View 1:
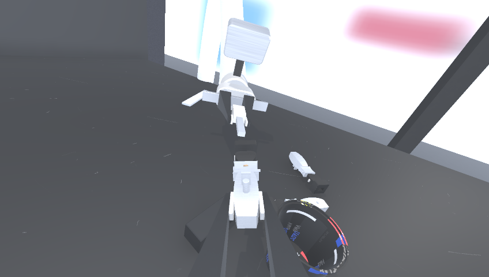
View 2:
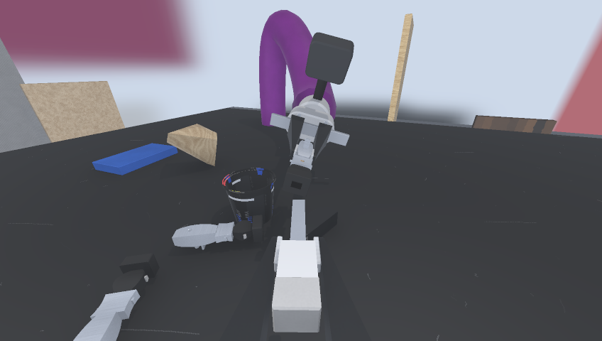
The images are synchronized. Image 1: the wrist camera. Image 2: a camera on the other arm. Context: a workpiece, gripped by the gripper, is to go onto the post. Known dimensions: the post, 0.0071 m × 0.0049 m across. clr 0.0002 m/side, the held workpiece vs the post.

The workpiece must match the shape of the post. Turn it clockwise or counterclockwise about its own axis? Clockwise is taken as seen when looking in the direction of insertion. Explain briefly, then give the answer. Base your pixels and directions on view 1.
Across its leading end, its midline runs from [235, 148] to [255, 148]
Matched to the post, that would run from [235, 146] to [255, 150]
So it's rolled about 14° counterclockwise
Answer: Clockwise
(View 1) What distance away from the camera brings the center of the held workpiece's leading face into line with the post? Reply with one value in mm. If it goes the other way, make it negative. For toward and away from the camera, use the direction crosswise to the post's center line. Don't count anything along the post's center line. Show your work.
View 1: leading end at [245, 148], post at [241, 134]
View 2: leading end at [296, 185], post at [298, 203]
Let g be the gap along the axis, d the offset away from view 1's camera, and s the offset to the right in view 1
s ≈ 1.4 mm
In view 1 it looks 12.5 mm out along the axis: 0.5 g + 0.87 d - 0.01 s = 12.5
In view 2 it looks 12.3 mm out along the axis: 0.56 g - 0.78 d + 0.29 s = 12.3
Solving: g = 22.9 mm, d = 1.2 mm
Answer: -1.2
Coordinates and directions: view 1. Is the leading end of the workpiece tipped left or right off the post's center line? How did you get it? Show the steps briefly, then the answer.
Leading end at [245, 148]
50 mm back along its center line: [246, 188]
If it were straight, that would be at [253, 194]
The difference has a component of 6.3 px left
At about 1.65 px/mm, that's 6.3 / 1.65 = 3.8 mm
Its rear end leans asin(3.8 / 50) = 4° that way, so its leading end points right
Answer: Right
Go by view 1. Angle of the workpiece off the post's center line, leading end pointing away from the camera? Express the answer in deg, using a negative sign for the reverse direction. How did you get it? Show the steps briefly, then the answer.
Leading end at [245, 148]
50 mm back along its center line: [246, 188]
If it were straight, that would be at [253, 194]
The difference has a component of 6.1 px towards the camera
At about 1.14 px/mm, that's 6.1 / 1.14 = 5.4 mm
Its rear end leans asin(5.4 / 50) = 6° that way, so its leading end points away from the camera
Answer: 6
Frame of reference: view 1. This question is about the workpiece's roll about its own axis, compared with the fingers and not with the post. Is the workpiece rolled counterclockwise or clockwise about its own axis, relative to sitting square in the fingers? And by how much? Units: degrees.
0°
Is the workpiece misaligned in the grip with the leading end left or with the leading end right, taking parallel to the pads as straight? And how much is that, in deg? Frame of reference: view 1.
0°
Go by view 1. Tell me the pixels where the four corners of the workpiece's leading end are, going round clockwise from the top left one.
[234, 140], [256, 139], [255, 155], [235, 156]
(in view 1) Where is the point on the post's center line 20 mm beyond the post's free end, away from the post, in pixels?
[243, 145]
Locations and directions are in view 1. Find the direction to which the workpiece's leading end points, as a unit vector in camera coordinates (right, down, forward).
[0.00, -0.43, 0.90]
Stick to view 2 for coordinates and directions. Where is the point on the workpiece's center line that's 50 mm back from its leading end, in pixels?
[303, 154]
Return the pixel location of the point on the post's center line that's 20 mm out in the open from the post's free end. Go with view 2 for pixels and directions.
[299, 186]
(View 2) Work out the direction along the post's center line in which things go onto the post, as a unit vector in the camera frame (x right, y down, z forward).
[0.00, 0.43, -0.90]
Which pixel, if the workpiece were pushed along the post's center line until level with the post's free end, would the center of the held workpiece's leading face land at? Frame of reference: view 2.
[295, 204]
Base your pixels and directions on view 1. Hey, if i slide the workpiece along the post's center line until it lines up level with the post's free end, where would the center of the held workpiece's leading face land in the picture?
[243, 135]
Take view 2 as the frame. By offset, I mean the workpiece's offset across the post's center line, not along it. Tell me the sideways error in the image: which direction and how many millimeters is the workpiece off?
Left, 1.8 mm
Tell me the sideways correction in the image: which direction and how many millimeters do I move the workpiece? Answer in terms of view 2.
Right, 1.8 mm
